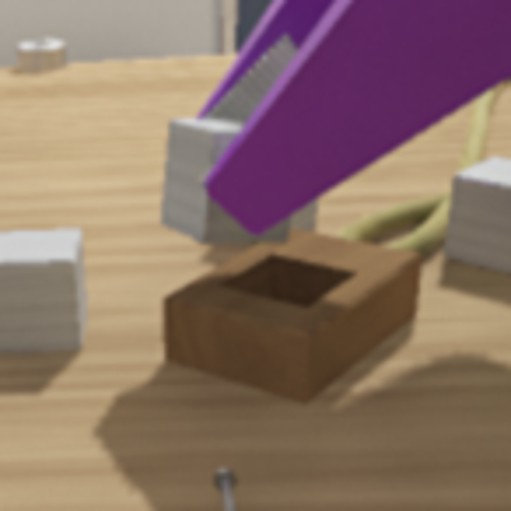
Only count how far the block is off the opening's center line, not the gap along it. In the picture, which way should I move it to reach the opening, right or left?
right

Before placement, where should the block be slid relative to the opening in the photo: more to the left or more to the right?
It should be slid more to the right.

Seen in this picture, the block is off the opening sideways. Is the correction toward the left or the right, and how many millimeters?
Toward the right, 14.5 mm

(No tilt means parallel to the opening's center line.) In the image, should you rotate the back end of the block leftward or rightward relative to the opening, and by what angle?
Leftward, 6°

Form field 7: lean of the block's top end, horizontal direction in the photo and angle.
Right, 6°

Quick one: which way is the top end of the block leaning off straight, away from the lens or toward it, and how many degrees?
Away from the lens, 10°

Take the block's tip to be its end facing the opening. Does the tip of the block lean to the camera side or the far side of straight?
It leans to the camera side, by 10°.
